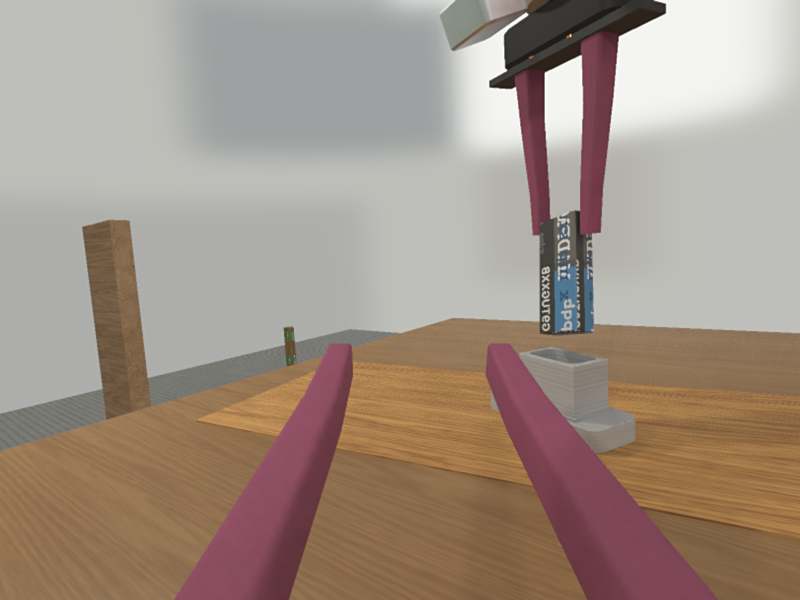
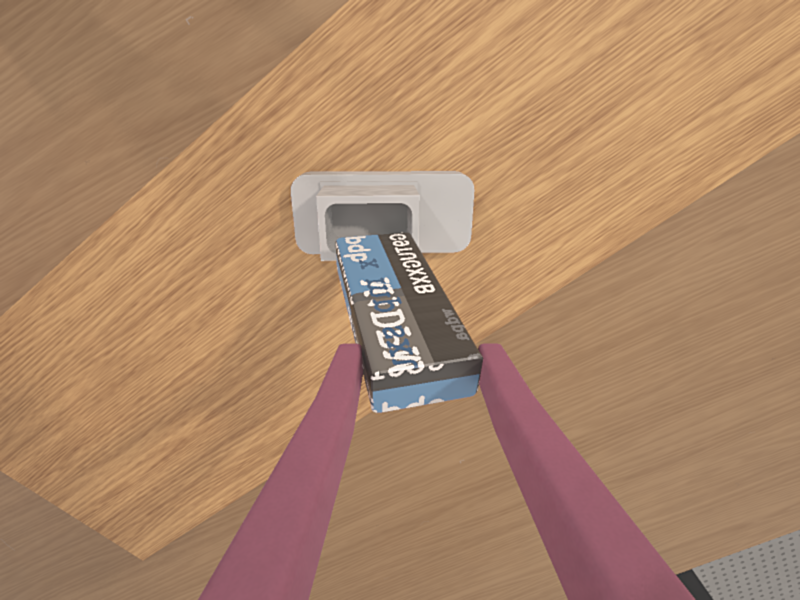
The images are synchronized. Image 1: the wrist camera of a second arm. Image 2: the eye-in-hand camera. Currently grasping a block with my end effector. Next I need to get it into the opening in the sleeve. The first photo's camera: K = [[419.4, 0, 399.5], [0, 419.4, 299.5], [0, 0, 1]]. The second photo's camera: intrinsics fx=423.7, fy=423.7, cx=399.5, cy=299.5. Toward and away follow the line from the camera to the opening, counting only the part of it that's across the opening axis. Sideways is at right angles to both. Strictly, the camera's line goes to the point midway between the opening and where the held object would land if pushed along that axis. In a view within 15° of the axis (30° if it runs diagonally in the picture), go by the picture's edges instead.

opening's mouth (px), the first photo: (561, 355)
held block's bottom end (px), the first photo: (565, 333)
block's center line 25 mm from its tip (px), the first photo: (565, 298)
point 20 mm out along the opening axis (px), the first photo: (560, 327)
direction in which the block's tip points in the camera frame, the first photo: [-0.06, 0.98, -0.17]
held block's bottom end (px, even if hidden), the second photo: (374, 252)
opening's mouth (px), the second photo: (369, 229)
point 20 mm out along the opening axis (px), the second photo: (368, 239)
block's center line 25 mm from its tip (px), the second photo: (385, 280)
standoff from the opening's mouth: 15 mm
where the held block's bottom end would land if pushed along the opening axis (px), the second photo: (374, 243)
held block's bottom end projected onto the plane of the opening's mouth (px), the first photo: (566, 353)

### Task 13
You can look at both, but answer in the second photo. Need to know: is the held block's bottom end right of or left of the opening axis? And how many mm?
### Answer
2 mm right

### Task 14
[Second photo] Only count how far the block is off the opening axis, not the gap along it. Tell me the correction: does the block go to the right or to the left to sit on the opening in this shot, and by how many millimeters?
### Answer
To the left, 2 millimeters

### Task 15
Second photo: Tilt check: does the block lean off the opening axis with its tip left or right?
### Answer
left

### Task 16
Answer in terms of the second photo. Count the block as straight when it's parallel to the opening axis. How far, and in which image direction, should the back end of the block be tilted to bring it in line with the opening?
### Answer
11° to the left

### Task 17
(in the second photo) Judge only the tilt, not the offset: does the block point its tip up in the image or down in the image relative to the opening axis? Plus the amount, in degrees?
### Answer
12° up

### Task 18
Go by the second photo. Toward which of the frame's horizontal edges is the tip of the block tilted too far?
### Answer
Toward the top edge

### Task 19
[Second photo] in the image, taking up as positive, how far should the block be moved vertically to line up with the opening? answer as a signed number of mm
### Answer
+7 mm

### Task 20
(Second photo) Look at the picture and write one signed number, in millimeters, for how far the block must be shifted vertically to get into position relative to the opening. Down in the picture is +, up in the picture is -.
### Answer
-7 mm

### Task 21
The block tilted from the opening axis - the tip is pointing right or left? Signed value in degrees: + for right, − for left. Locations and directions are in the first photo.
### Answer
0
